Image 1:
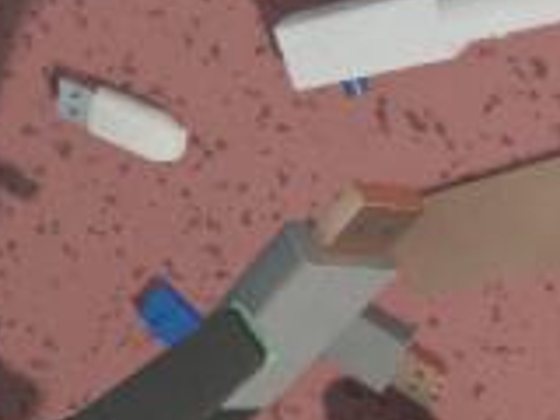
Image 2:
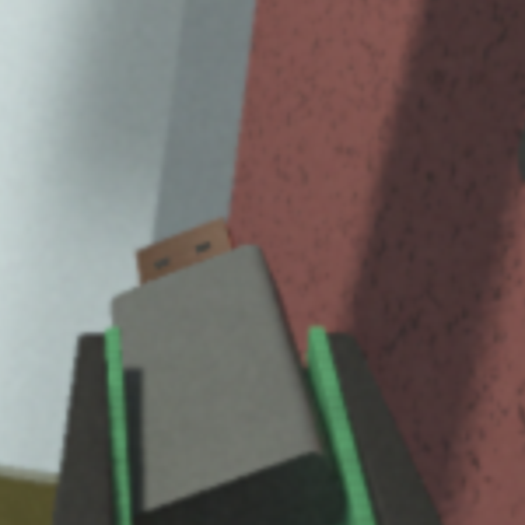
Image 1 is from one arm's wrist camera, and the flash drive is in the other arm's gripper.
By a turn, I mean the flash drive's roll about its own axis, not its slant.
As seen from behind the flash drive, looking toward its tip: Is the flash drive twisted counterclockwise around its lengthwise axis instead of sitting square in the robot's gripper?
yes
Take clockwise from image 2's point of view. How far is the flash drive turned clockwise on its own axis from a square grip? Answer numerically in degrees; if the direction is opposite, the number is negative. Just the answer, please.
-23
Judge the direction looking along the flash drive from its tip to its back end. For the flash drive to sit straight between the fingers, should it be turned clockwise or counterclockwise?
counterclockwise
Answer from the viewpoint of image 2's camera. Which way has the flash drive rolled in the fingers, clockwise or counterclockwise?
counterclockwise
